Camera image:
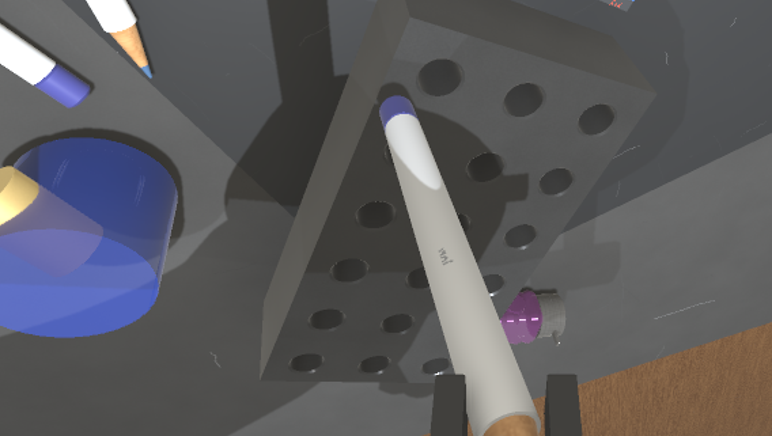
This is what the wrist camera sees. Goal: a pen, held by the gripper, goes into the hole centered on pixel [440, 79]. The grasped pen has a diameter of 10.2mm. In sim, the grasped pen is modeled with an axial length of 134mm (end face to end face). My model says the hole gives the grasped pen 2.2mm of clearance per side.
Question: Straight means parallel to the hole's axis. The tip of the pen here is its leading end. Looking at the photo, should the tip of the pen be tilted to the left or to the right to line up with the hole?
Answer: To the right.
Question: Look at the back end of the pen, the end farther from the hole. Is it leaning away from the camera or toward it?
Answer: Toward it
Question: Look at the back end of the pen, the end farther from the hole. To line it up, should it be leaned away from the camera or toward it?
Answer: Away
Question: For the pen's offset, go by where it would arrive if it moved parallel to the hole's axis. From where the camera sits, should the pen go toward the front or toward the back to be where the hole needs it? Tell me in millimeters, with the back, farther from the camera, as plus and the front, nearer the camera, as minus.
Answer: +3.7 mm
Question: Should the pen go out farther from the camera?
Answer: Yes
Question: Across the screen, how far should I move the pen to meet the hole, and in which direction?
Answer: 16.0 mm to the right
